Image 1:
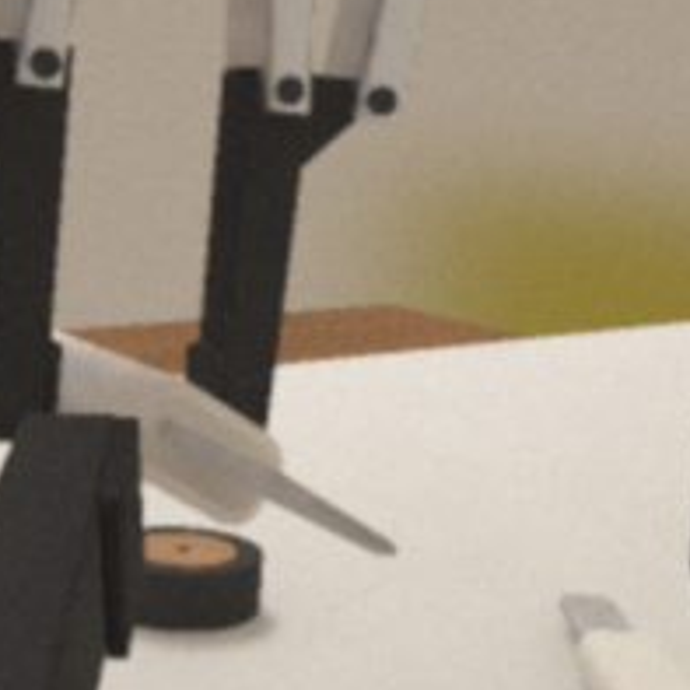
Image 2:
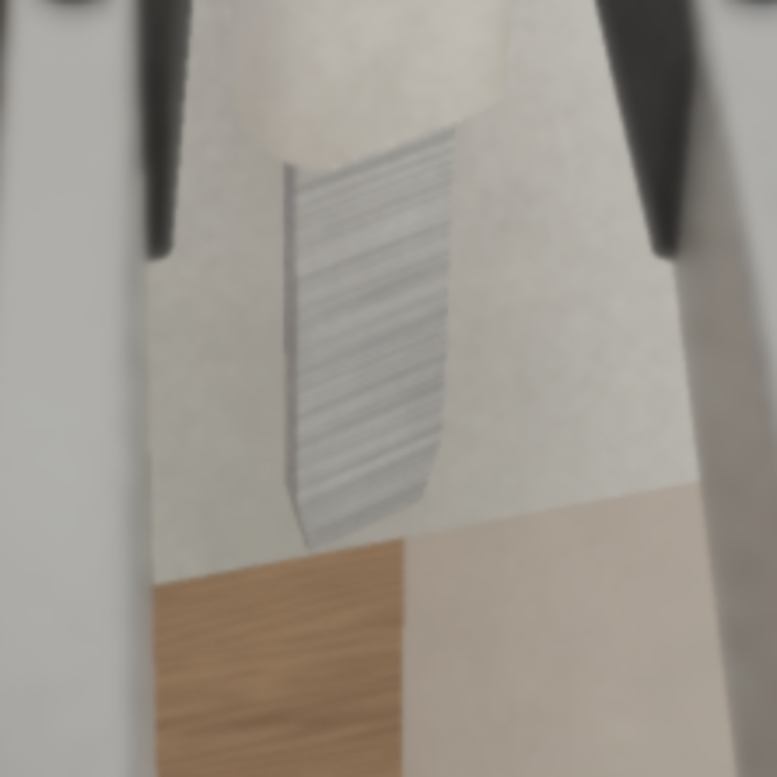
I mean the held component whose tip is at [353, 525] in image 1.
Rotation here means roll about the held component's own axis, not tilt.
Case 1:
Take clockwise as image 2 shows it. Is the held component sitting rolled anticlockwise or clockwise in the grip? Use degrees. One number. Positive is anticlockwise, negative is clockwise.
28
